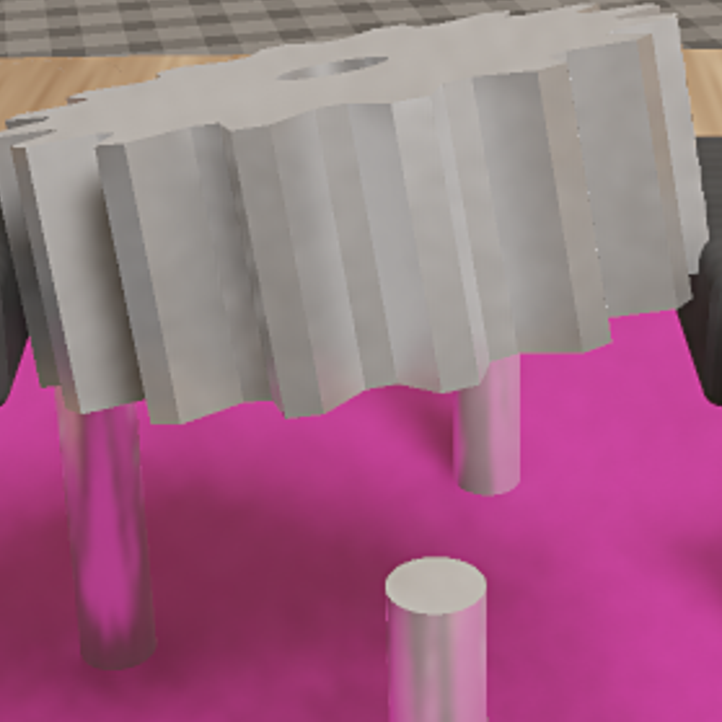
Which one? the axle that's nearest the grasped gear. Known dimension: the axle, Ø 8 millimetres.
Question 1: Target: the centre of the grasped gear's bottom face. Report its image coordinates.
(375, 308)
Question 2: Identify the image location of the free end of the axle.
(435, 585)
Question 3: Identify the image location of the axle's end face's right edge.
(485, 583)
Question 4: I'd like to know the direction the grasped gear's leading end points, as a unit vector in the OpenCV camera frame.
[0.17, 0.97, 0.17]
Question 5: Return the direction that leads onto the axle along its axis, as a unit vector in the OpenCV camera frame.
[0.02, 0.93, 0.36]
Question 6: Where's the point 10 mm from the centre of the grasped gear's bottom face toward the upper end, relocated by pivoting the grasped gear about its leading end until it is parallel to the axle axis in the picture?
(371, 182)
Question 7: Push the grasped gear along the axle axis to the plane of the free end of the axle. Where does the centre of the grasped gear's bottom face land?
(384, 595)
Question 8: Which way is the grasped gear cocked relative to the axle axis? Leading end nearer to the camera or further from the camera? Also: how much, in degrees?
11° nearer
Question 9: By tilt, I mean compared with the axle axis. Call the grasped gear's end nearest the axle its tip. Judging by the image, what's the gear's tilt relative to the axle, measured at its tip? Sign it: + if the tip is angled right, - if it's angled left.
8°
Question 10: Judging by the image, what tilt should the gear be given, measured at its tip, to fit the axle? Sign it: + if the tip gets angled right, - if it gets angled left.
-8°
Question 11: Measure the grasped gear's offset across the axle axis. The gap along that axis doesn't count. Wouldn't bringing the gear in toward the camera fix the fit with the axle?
No
